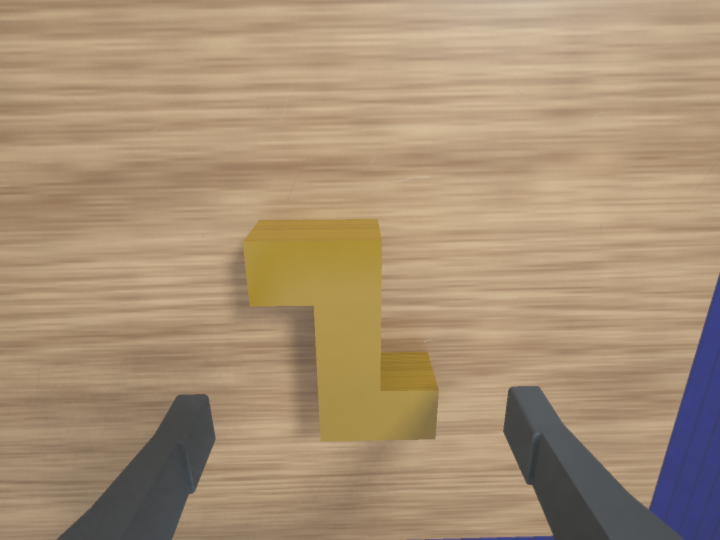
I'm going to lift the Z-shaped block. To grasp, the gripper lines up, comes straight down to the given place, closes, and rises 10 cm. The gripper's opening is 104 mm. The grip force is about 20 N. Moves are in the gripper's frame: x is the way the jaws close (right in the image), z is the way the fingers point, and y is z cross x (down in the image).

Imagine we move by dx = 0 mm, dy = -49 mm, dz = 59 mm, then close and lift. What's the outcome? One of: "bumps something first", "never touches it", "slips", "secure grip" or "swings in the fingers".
secure grip
